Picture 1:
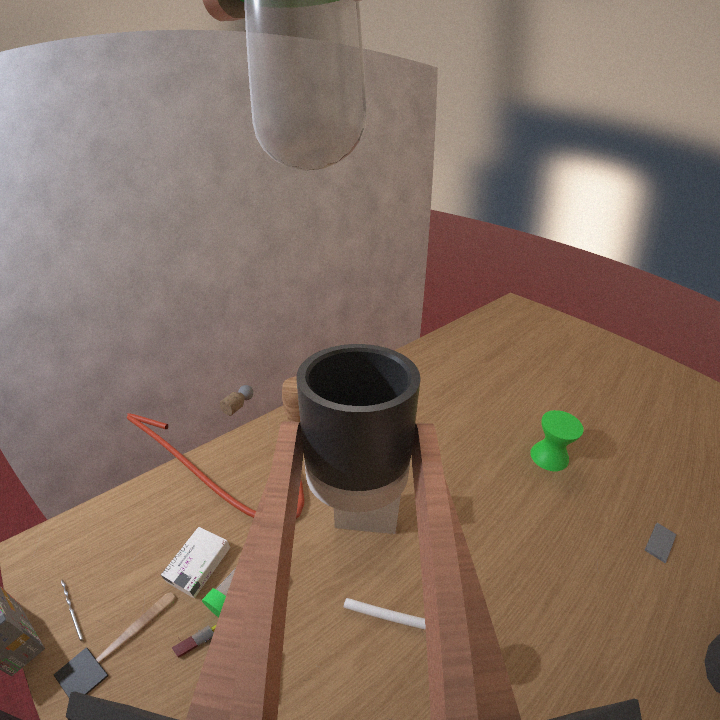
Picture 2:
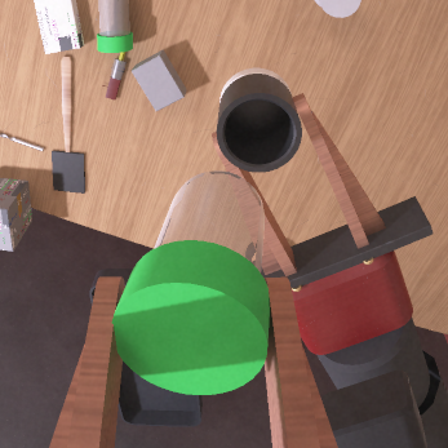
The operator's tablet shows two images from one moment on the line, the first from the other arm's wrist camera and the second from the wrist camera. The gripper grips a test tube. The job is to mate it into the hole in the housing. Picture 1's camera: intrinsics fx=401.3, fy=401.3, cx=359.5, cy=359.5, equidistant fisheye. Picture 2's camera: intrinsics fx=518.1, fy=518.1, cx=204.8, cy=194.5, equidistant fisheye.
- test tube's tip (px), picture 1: [313, 169]
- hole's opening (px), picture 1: [358, 373]
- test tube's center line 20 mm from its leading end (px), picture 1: [306, 76]
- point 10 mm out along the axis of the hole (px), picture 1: [359, 335]
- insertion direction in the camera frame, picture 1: [-0.01, 0.86, 0.51]
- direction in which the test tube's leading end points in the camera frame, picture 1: [0.06, 0.87, 0.49]
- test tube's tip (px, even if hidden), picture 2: [222, 195]
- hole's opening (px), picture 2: [259, 133]
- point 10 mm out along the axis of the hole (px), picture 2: [260, 145]
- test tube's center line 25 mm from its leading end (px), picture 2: [209, 250]
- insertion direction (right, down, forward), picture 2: [0.06, -0.47, 0.88]
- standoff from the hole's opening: 46 mm
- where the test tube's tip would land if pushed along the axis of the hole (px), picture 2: [226, 131]
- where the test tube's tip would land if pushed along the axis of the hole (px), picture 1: [319, 360]

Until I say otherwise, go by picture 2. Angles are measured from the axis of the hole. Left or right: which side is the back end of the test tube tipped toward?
Left

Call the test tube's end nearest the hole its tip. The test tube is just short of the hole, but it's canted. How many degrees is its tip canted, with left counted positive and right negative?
-5°

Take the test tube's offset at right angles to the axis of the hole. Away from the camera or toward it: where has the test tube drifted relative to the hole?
Toward it

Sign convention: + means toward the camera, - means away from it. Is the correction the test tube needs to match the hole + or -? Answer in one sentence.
The correction is -.

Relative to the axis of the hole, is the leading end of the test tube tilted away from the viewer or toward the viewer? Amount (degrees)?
0 degrees
